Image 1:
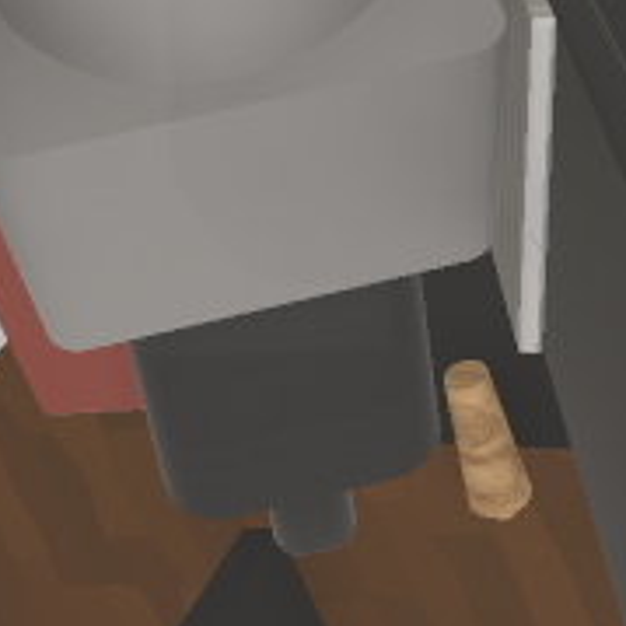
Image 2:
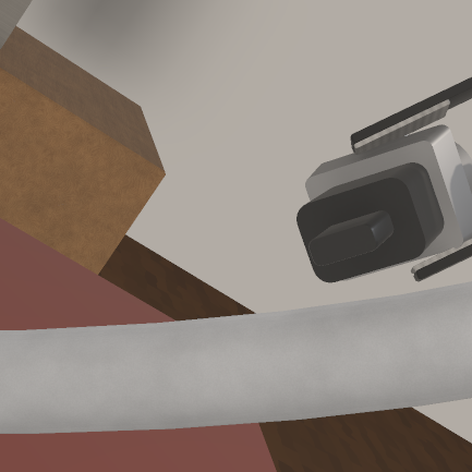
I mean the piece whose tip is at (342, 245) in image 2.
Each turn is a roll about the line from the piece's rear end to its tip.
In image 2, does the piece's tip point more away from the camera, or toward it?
Toward
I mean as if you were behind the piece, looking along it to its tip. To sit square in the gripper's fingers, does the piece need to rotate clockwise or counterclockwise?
Clockwise
